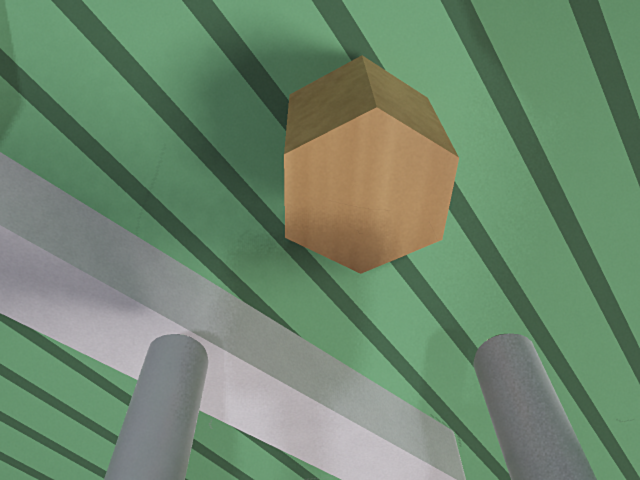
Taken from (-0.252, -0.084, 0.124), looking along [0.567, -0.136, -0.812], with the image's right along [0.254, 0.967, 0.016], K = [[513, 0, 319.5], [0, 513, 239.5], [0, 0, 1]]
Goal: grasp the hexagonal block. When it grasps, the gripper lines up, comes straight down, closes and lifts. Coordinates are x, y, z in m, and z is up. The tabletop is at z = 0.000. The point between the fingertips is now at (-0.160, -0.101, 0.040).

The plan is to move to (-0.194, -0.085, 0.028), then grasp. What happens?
It's held firmly, and lifts cleanly.

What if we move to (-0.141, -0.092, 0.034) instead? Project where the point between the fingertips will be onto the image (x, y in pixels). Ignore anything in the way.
(391, 374)

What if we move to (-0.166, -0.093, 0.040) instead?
(367, 330)

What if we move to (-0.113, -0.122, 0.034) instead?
(307, 452)

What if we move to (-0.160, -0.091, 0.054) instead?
(391, 390)

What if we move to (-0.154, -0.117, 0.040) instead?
(283, 382)
